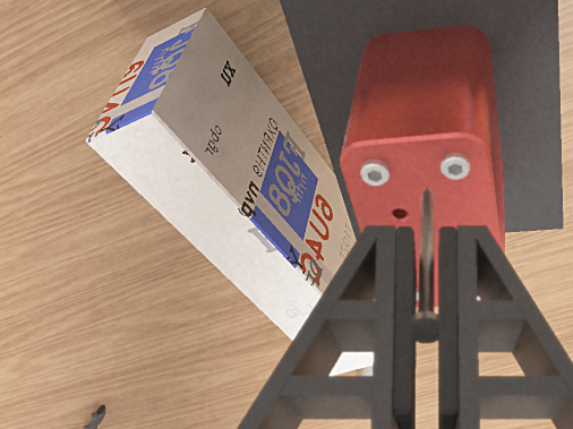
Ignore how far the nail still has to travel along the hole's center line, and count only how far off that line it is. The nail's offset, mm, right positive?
4 mm
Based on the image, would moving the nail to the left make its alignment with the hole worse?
No
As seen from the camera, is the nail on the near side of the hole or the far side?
near
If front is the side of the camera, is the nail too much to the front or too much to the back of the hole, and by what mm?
Too much to the front, 15 mm.
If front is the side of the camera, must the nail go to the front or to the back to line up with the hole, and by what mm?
To the back, 15 mm.
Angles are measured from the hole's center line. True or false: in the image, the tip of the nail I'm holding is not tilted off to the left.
False
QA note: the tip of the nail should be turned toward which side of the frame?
Right
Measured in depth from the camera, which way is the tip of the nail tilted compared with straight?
Away from the camera
